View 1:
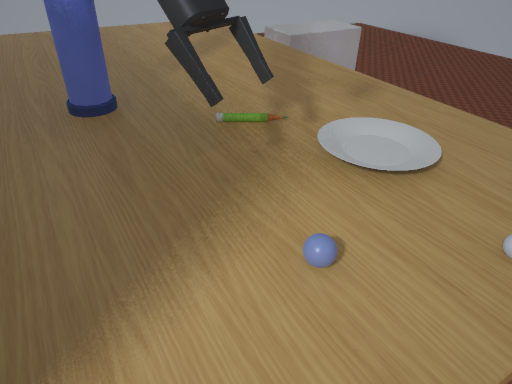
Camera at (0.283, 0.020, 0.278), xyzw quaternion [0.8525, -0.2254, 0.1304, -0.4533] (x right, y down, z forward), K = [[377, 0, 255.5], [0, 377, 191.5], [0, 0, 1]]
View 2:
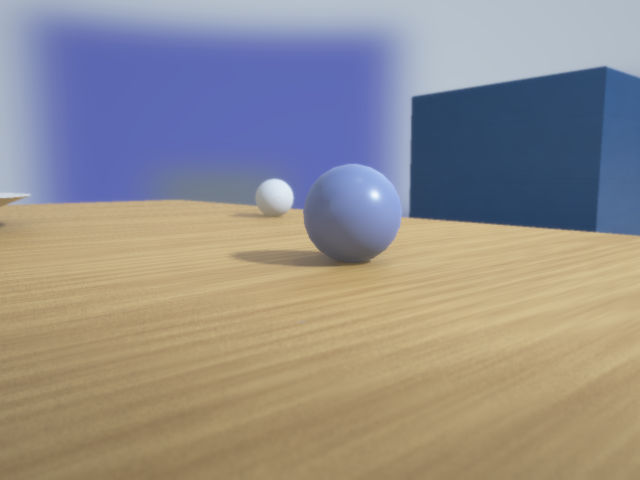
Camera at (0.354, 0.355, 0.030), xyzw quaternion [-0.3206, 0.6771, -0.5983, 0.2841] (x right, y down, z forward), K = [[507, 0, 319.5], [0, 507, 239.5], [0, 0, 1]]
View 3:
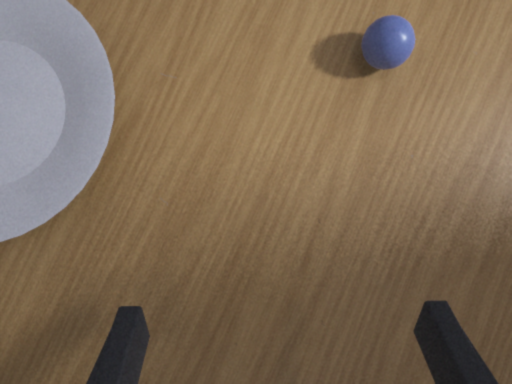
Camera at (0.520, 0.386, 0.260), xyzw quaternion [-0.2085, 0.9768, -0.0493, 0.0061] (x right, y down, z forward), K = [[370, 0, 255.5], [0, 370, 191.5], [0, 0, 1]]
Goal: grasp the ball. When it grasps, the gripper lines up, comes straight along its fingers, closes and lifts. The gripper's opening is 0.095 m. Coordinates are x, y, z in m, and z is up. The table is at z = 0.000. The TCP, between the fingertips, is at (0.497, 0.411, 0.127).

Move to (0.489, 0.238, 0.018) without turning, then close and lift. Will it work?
Yes.

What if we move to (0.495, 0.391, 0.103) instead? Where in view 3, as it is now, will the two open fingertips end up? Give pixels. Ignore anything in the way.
(189, 265) and (415, 262)

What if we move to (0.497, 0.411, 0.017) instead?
(195, 278) and (342, 276)
